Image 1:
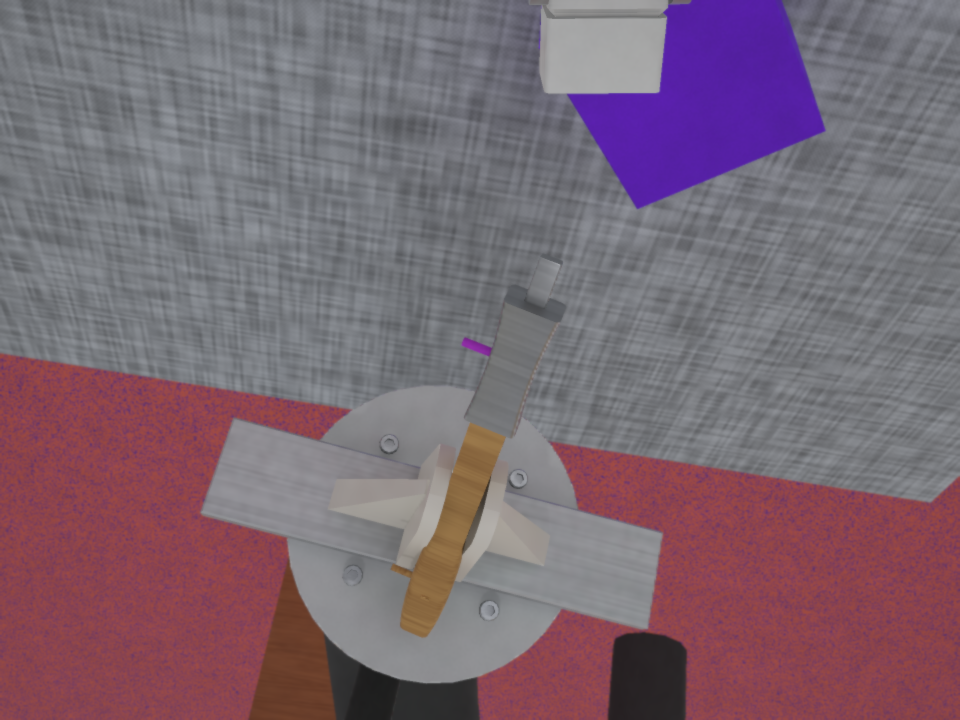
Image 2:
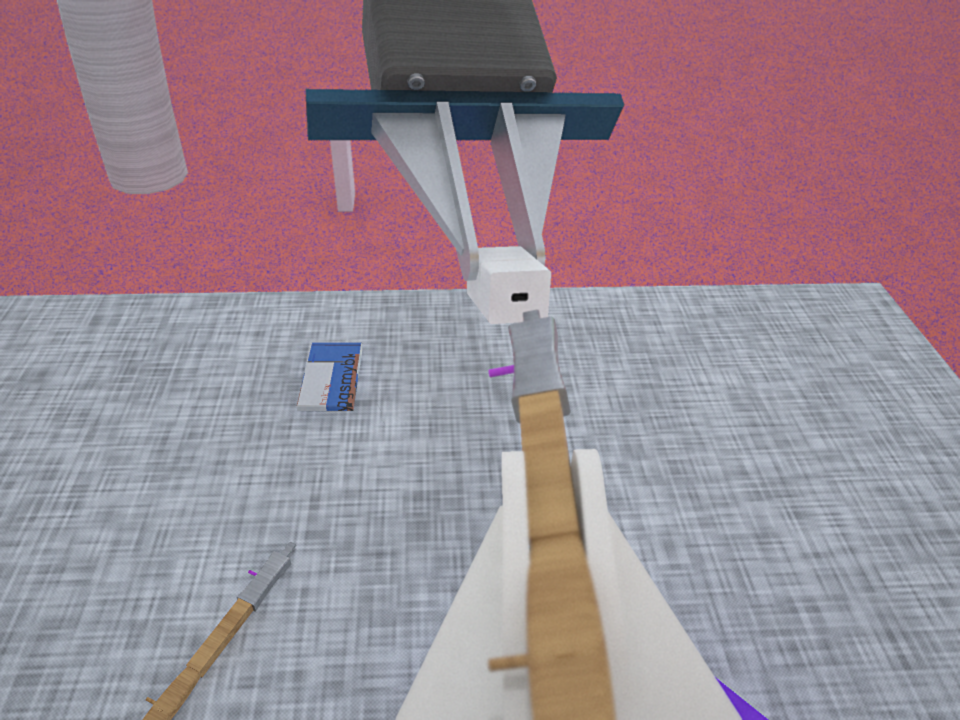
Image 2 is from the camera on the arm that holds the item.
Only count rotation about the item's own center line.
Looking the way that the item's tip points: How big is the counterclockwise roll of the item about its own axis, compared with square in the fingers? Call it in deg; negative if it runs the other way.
10
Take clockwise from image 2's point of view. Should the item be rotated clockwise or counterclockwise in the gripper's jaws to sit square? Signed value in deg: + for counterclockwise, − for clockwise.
-10
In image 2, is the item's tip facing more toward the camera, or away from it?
Away
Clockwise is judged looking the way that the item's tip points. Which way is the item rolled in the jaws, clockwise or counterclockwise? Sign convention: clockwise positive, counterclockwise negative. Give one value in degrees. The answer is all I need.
-10
